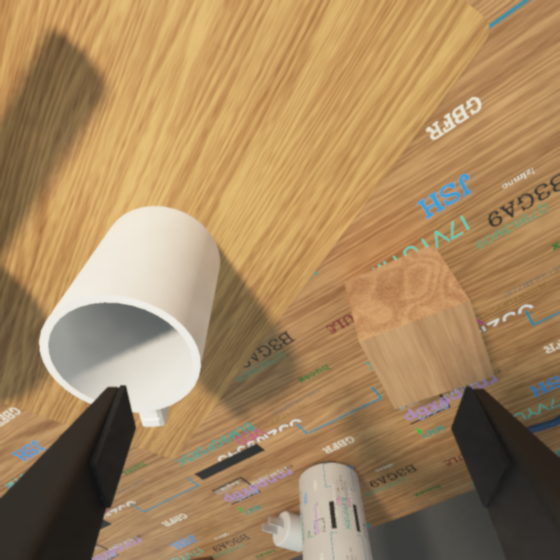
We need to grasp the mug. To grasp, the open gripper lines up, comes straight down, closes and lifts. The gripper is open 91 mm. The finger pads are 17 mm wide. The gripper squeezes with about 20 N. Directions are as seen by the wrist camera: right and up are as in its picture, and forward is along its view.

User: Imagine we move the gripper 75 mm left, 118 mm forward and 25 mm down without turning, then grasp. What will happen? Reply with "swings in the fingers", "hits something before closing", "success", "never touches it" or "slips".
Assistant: success
